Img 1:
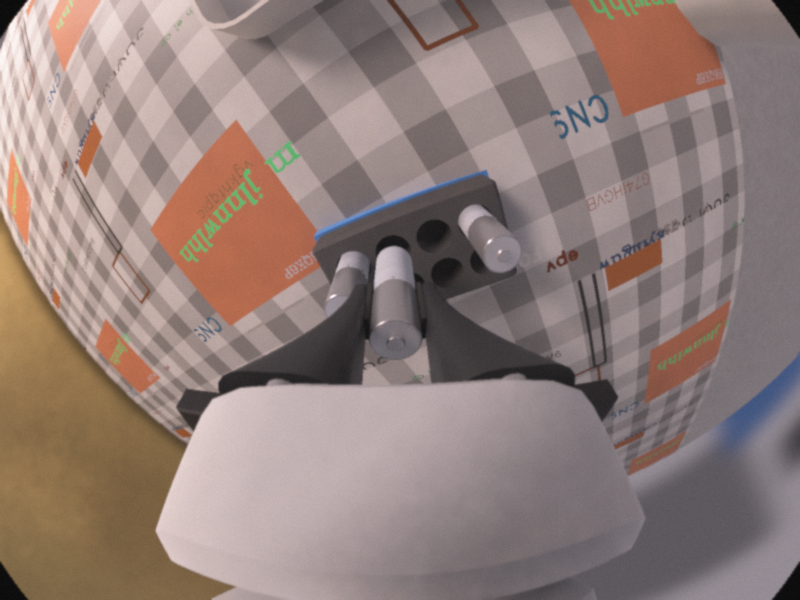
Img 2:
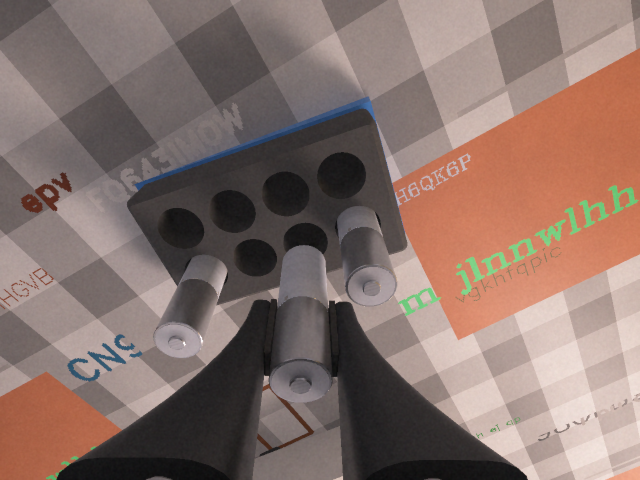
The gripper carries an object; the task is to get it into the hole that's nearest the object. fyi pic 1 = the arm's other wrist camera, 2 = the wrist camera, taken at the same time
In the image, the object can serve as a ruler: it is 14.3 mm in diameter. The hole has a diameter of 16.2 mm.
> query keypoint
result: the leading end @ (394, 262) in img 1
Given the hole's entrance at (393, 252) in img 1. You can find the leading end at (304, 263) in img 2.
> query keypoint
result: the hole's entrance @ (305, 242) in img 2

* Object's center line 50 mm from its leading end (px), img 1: (395, 341)
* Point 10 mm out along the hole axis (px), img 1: (393, 261)
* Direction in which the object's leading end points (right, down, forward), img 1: [-0.03, -0.53, 0.85]
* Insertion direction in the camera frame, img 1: [-0.03, -0.53, 0.85]
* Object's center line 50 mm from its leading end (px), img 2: (300, 382)
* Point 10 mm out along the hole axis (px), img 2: (305, 257)
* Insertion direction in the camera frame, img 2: [-0.02, -0.49, 0.87]
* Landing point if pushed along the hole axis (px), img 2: (304, 244)
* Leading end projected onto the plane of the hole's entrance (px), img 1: (393, 250)
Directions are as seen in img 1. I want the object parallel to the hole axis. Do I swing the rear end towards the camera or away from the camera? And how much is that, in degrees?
0 deg
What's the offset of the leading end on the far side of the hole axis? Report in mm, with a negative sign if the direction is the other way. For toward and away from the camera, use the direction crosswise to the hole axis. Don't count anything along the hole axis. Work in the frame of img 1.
-0.7
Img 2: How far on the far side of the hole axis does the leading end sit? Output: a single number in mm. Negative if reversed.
0.7
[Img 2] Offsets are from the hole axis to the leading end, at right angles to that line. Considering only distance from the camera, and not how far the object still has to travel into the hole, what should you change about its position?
Move it closer to the camera
